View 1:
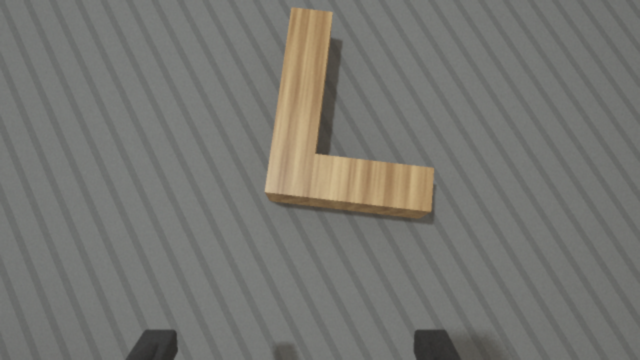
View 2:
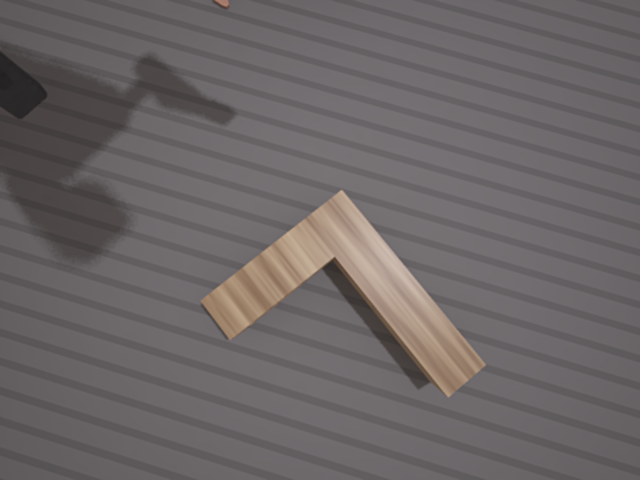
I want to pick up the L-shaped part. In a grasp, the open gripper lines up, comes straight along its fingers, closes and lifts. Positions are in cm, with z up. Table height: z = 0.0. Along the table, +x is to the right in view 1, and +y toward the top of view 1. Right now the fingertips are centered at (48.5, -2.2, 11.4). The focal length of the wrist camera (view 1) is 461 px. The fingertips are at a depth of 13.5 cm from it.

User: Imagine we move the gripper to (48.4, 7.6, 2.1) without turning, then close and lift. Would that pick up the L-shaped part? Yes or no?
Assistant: Yes
